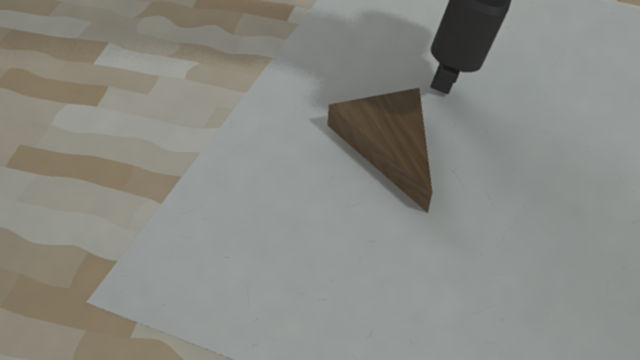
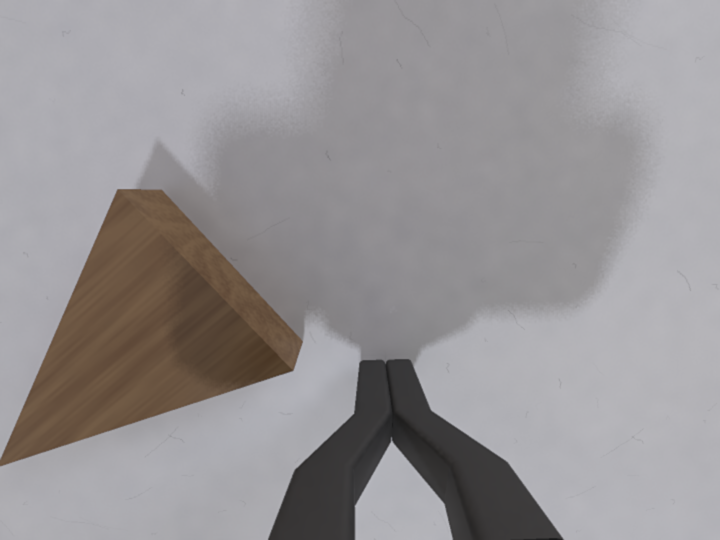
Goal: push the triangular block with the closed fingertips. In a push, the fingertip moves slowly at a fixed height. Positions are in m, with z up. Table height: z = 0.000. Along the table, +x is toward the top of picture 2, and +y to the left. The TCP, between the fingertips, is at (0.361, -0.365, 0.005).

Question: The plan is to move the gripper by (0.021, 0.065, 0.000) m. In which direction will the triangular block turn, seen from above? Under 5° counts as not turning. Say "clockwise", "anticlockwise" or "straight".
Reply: anticlockwise

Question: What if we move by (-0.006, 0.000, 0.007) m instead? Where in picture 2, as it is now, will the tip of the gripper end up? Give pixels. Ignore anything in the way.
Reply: (386, 404)

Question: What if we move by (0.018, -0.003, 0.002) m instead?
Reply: (395, 329)

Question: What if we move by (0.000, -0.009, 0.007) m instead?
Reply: (413, 388)
